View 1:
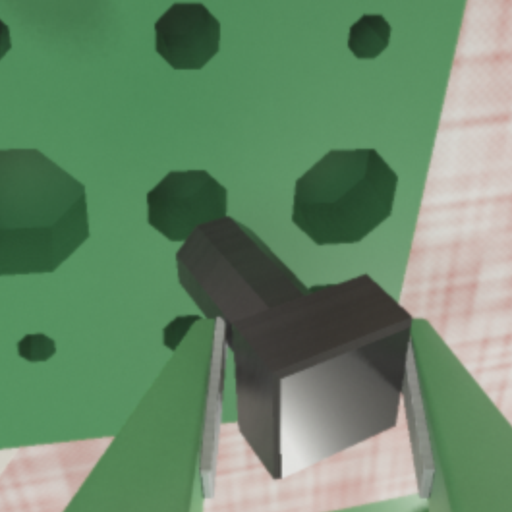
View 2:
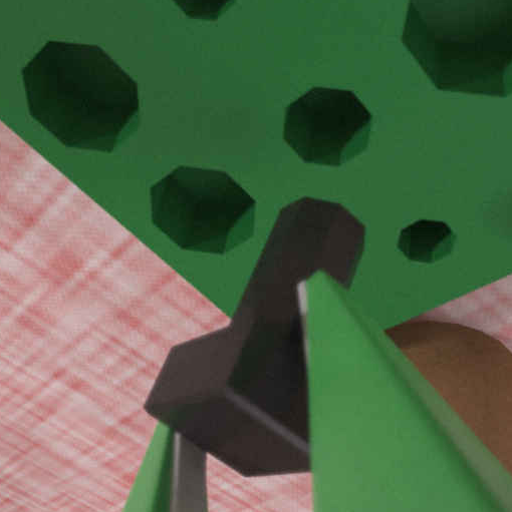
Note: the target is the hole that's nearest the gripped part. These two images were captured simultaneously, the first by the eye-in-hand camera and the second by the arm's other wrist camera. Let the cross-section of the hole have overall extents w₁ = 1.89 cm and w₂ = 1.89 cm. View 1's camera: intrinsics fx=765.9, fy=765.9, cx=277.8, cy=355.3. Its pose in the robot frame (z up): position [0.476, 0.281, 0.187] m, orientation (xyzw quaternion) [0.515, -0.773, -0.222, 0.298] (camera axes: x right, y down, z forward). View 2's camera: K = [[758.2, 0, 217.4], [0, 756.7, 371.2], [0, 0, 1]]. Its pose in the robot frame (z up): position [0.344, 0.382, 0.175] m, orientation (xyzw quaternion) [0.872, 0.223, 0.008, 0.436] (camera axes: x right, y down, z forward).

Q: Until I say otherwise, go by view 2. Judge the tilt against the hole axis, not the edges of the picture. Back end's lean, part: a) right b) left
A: b
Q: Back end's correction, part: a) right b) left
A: a
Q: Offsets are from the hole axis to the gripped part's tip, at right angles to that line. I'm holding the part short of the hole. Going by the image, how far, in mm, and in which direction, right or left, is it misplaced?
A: 2.3 mm, right
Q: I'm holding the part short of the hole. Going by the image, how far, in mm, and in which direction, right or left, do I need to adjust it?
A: 2.3 mm, left
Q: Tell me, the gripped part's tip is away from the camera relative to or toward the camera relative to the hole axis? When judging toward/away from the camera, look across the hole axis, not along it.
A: away
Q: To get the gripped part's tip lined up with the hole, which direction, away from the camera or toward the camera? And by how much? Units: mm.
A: 4.5 mm toward
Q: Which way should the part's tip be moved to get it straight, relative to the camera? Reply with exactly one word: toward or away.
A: away
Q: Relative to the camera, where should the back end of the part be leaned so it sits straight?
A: Toward the camera
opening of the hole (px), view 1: (187, 206)
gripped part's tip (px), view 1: (215, 255)
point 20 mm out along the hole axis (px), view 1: (201, 253)
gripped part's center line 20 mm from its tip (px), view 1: (261, 309)
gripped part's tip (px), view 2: (322, 229)
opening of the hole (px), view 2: (327, 128)
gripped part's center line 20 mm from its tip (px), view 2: (290, 309)
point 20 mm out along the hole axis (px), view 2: (318, 184)
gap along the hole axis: 28.4 mm
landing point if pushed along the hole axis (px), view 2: (334, 147)
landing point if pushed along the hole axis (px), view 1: (194, 188)
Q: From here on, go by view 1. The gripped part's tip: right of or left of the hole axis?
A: right
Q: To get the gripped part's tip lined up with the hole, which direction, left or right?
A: left
